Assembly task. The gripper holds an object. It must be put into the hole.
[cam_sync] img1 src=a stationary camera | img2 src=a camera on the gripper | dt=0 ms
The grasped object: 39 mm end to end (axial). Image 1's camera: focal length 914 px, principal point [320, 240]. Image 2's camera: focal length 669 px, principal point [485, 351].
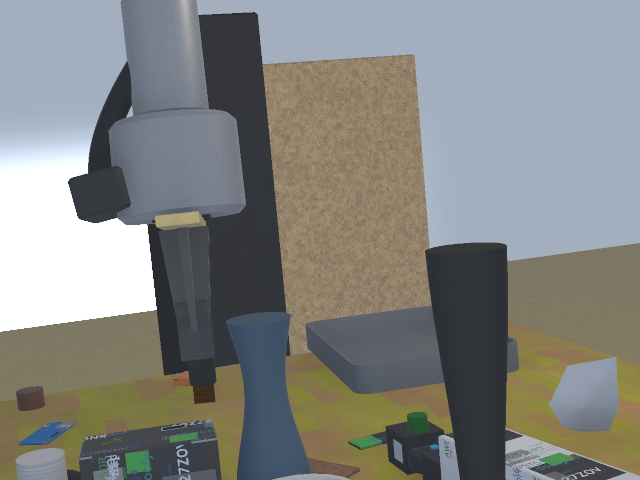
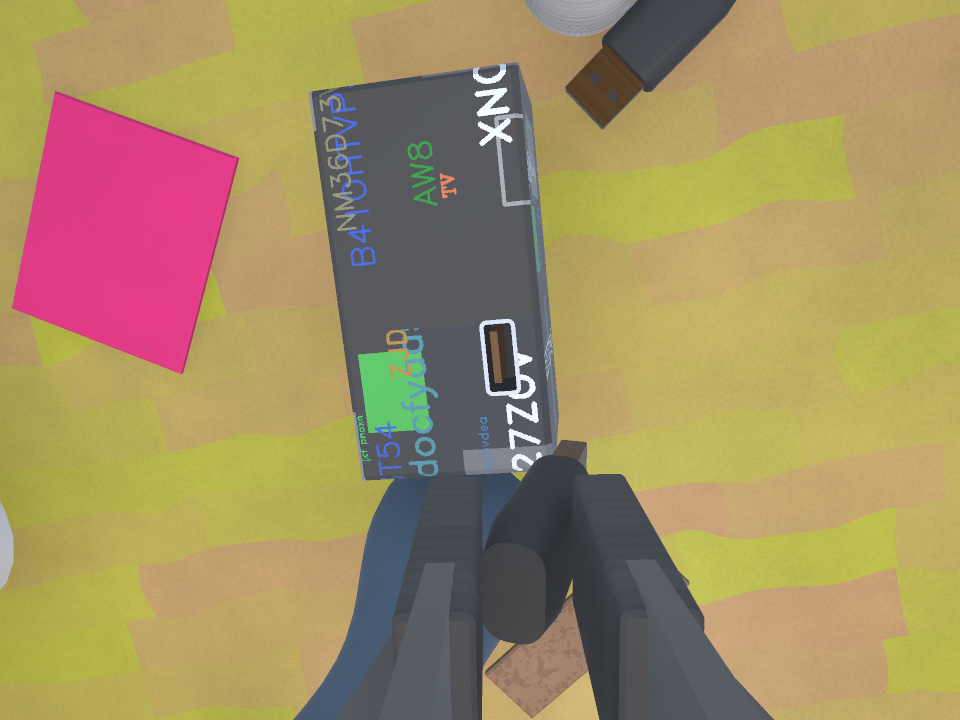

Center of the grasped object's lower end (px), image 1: [205, 401]
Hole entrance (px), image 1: [173, 427]
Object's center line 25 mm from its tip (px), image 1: [201, 361]
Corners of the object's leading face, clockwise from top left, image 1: [194, 400], [215, 398], [215, 402], [194, 404]
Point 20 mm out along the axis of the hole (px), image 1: [169, 393]
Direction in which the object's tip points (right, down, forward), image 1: [0.06, 0.96, 0.28]
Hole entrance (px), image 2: [500, 357]
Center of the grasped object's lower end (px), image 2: [573, 474]
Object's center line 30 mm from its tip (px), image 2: [531, 557]
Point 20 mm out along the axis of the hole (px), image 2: [486, 381]
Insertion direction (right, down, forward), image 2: [0.13, -0.17, 0.98]
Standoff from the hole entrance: 9.2 mm
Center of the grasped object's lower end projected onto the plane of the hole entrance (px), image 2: [573, 456]
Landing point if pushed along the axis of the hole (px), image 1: [206, 416]
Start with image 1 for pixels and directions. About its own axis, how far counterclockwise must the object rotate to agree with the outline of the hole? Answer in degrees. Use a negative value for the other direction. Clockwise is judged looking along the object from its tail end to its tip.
6
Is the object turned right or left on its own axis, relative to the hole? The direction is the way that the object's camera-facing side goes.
Left
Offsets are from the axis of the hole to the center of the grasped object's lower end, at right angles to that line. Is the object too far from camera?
Yes
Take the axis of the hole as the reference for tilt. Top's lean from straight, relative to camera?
10° toward the camera.
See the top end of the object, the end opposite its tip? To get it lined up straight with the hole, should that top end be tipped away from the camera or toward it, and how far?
Away from the camera, 10 degrees.
